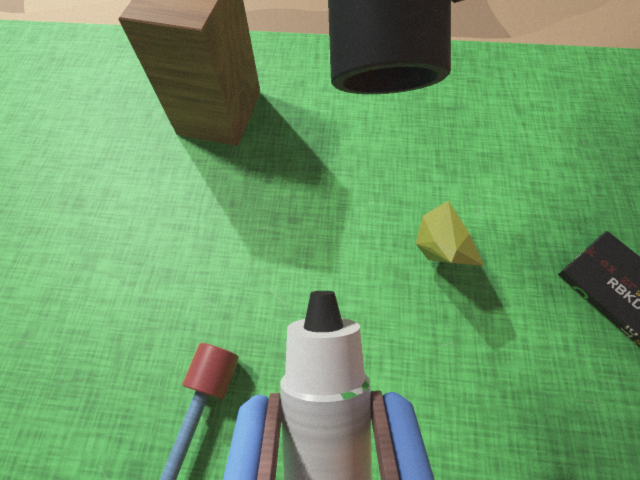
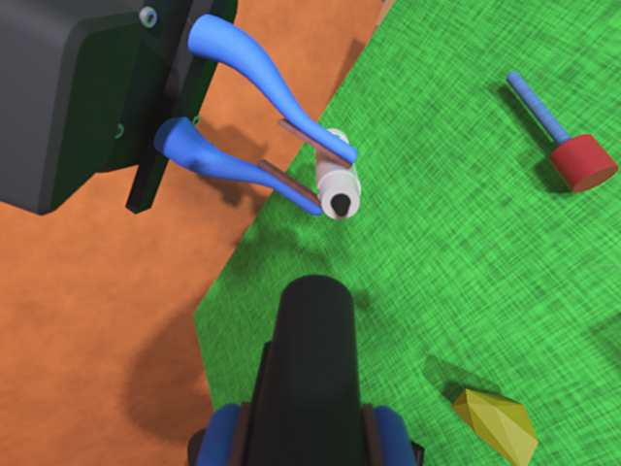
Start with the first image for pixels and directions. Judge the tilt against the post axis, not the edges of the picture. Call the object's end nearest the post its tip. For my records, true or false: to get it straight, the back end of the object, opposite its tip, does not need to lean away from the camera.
False
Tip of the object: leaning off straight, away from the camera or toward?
Away
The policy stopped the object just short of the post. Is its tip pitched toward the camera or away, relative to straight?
Its tip is pitched away from the camera.
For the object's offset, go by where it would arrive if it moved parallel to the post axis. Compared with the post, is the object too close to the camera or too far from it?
Too close
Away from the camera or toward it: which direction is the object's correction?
Away from the camera.
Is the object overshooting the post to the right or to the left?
right
